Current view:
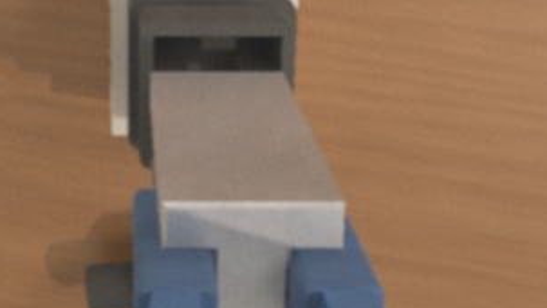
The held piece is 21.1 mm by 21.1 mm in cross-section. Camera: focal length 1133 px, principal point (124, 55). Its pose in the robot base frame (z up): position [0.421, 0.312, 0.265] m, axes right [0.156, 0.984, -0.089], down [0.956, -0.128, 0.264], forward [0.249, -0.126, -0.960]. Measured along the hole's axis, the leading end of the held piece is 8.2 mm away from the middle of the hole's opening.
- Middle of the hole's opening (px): (216, 97)
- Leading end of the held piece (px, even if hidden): (215, 133)
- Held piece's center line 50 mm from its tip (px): (247, 270)
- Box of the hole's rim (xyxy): [153, 36, 281, 156]
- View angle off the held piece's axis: 20°
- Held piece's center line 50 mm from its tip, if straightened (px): (247, 270)
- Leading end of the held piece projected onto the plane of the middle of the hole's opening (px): (211, 117)
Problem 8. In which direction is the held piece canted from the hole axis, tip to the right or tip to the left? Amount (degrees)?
0°
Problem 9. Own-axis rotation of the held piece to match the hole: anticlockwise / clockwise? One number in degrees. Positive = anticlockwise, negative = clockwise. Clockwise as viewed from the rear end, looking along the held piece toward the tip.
0
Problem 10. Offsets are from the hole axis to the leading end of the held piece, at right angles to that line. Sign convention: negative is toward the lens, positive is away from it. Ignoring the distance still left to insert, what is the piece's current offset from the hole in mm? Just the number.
3.3
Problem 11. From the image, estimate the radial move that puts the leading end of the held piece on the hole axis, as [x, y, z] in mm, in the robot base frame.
[-3.4, 1.4, -0.1]
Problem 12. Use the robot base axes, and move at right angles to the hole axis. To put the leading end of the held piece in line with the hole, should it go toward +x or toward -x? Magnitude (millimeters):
-x, 3.4 mm
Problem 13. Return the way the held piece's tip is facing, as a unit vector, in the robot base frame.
[-0.01, -0.09, -1.00]
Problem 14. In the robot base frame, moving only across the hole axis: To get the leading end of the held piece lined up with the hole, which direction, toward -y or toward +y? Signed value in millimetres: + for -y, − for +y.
-1.4
